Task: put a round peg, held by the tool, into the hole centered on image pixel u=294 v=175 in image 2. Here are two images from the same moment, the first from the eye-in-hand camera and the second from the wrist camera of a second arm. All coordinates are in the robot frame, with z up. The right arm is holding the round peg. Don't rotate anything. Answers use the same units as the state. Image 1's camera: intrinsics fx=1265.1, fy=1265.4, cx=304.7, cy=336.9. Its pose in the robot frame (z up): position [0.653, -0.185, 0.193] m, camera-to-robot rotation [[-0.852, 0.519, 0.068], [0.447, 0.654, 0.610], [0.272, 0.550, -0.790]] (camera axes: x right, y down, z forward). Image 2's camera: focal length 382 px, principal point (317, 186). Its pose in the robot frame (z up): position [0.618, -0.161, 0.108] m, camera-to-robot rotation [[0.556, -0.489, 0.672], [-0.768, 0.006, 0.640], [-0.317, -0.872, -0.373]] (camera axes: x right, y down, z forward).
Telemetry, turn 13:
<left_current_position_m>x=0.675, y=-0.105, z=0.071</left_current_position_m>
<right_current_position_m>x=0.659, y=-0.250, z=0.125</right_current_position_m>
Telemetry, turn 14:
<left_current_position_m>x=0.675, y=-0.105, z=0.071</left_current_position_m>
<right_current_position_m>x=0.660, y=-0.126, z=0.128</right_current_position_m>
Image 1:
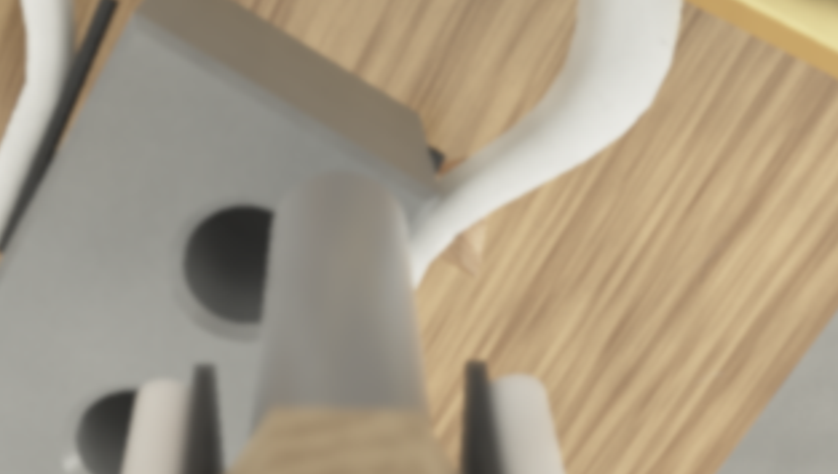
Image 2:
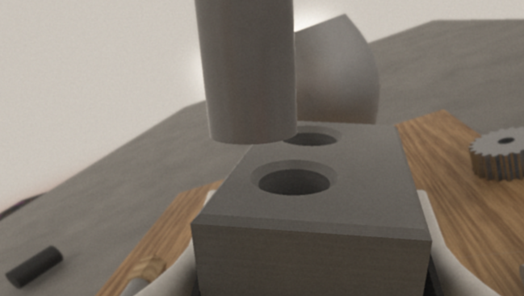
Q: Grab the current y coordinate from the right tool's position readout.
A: -0.126
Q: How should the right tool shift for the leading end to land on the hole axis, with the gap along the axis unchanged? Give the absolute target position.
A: x=0.672, y=-0.123, z=0.127
